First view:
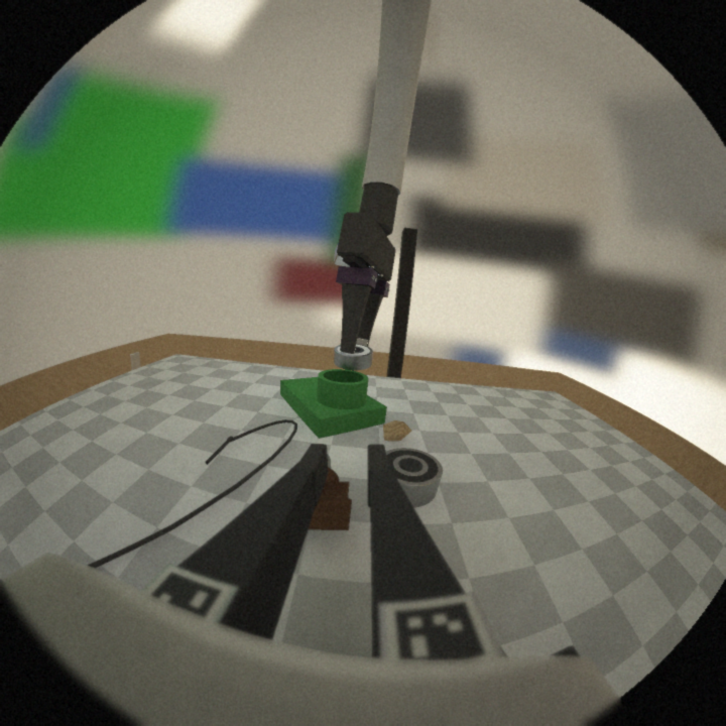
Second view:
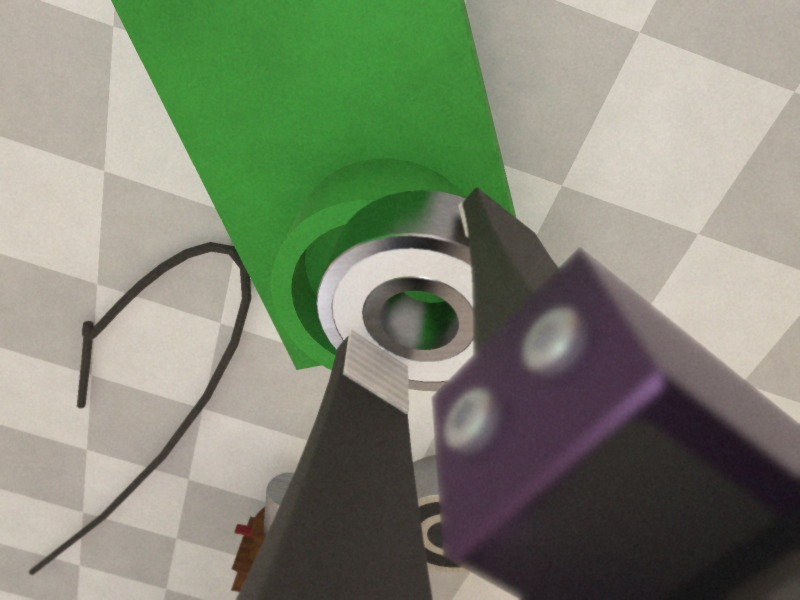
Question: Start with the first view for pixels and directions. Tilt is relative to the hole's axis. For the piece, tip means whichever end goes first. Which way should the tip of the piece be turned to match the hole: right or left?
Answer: Left
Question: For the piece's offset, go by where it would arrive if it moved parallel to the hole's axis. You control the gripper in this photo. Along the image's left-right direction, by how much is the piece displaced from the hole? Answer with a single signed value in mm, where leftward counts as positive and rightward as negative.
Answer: -8.8 mm
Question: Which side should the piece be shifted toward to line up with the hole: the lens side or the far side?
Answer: the lens side
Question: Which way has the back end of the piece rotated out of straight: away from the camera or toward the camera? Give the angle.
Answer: Toward the camera, 8.9°
